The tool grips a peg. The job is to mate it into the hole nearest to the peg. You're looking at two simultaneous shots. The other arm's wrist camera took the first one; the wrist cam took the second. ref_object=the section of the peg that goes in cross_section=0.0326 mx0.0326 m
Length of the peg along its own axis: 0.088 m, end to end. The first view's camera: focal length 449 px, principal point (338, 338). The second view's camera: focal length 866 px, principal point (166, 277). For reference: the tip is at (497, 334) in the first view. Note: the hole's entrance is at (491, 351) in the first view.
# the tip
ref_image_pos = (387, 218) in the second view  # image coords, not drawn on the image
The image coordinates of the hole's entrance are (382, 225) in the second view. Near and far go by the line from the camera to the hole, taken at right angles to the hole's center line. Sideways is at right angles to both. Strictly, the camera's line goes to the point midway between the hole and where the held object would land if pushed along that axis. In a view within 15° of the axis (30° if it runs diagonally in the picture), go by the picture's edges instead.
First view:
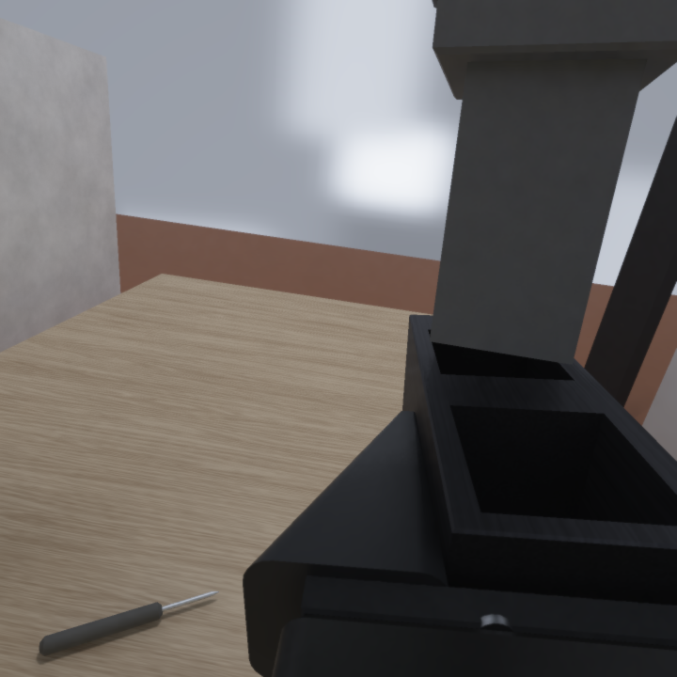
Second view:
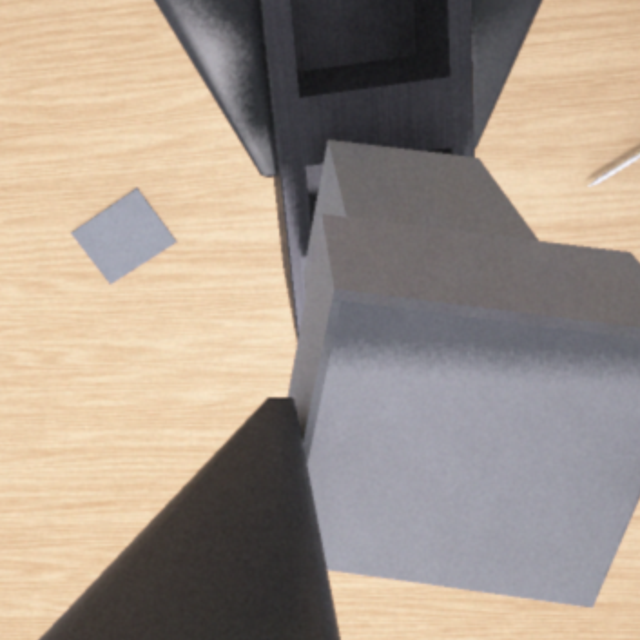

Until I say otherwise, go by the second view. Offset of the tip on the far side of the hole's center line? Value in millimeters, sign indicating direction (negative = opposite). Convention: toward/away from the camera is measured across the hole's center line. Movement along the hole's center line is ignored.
-4
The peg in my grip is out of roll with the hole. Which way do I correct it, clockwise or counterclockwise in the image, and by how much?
Counterclockwise, by 14°.
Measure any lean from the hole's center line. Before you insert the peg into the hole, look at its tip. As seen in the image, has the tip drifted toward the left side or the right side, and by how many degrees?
The right side, 4 degrees
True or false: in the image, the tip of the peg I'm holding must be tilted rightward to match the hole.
False
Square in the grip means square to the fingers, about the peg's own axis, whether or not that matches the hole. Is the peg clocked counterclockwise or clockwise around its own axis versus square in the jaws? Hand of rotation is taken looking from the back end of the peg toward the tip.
Clockwise
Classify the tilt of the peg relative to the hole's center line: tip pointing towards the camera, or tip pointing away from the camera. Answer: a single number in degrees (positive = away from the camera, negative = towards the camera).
-2
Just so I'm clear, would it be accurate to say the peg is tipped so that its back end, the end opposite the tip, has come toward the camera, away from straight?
No
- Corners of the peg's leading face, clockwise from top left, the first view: (444, 312), (556, 328), (572, 364), (429, 341)
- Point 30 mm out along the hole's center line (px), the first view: (507, 246)
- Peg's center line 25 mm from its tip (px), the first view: (515, 240)
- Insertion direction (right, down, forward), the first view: [-0.01, 0.93, 0.37]
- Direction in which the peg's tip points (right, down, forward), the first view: [-0.07, 0.95, 0.31]
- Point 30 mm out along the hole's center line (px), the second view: (408, 272)
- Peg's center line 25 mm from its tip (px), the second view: (404, 265)
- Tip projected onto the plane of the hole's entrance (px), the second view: (382, 209)
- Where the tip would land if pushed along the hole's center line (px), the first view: (494, 357)
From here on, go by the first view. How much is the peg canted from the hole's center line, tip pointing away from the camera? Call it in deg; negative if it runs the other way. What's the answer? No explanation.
-4
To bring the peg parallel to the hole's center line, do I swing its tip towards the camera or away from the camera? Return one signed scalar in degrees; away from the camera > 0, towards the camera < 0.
+4
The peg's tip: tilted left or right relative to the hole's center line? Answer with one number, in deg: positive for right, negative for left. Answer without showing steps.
-2
